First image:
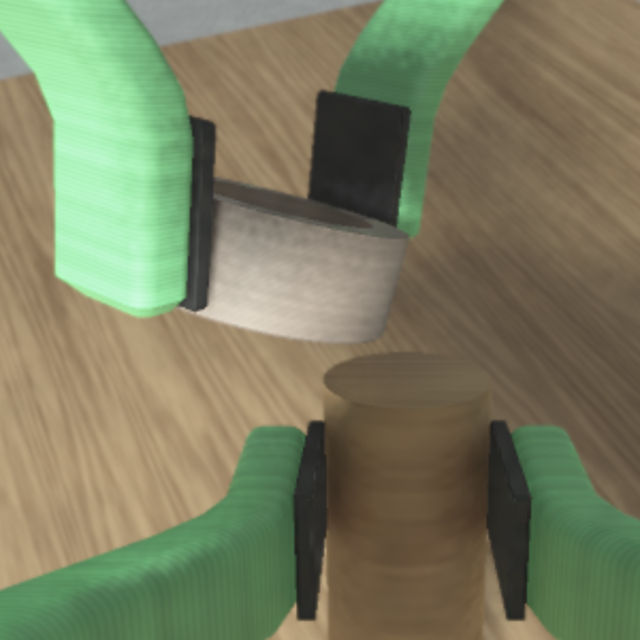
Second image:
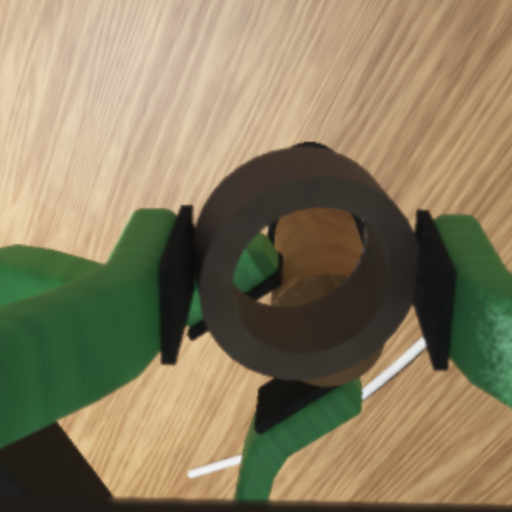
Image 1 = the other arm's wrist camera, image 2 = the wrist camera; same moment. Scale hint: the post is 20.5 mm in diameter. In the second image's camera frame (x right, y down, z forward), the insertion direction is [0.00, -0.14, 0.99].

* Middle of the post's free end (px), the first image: (407, 377)
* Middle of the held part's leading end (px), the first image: (257, 301)
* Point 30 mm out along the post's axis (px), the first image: (409, 125)
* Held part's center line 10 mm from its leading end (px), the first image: (276, 224)
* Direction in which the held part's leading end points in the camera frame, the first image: [-0.25, 0.95, 0.19]
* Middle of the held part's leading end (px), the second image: (294, 242)
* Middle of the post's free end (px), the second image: (327, 330)
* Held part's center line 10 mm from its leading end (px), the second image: (309, 273)
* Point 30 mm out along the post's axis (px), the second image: (339, 427)
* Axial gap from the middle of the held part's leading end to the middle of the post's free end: 8 mm
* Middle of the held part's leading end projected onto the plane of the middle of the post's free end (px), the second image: (294, 227)
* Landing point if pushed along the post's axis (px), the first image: (260, 363)
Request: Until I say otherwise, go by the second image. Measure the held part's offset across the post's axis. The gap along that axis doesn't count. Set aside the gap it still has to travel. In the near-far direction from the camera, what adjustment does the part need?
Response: Move it farther from the camera.
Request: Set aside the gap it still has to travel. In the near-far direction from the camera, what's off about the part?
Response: It's too near the camera.
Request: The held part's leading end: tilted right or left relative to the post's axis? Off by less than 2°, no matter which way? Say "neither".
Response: Left
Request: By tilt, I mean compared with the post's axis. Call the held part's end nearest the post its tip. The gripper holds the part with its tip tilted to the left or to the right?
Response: The tip is tilted to the left.
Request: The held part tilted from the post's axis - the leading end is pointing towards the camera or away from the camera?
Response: Towards
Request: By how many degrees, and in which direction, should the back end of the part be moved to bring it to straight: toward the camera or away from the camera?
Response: 11°, toward the camera
